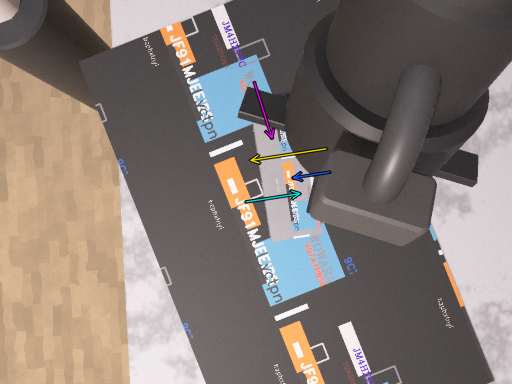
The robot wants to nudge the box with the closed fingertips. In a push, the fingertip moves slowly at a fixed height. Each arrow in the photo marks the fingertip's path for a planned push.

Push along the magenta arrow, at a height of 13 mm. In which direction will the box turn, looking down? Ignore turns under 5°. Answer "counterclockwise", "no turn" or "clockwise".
no turn
